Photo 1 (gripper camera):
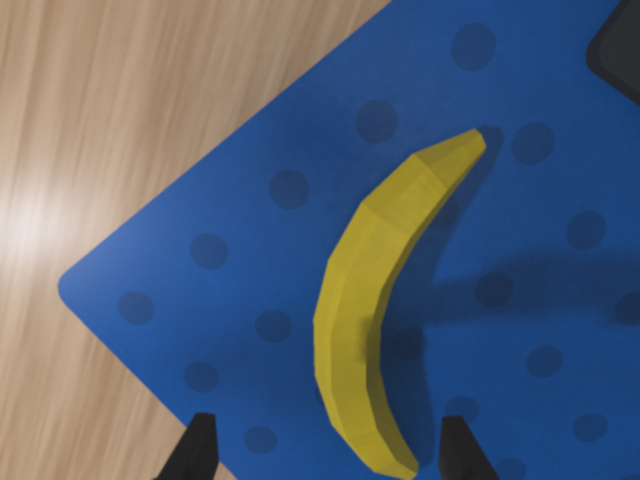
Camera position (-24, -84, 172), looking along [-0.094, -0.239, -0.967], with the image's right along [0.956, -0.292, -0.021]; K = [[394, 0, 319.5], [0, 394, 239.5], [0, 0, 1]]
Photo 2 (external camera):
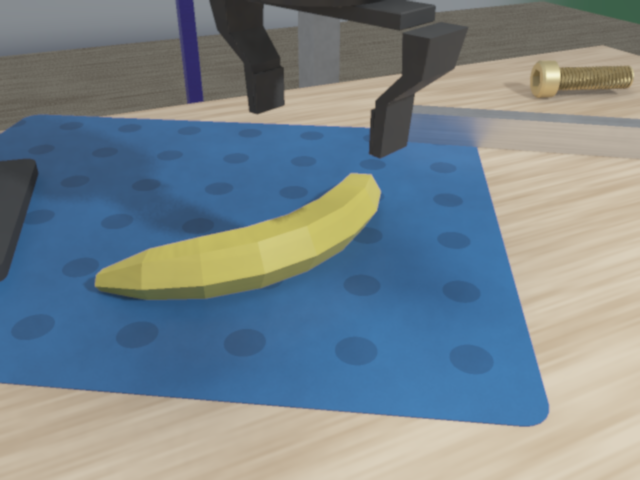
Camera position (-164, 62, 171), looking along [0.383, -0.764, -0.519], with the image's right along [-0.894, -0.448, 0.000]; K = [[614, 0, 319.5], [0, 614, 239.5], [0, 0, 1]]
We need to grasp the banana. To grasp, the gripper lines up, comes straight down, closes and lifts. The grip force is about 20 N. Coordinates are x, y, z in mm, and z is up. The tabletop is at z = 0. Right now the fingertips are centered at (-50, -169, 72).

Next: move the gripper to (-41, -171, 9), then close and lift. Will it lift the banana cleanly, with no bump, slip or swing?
Yes
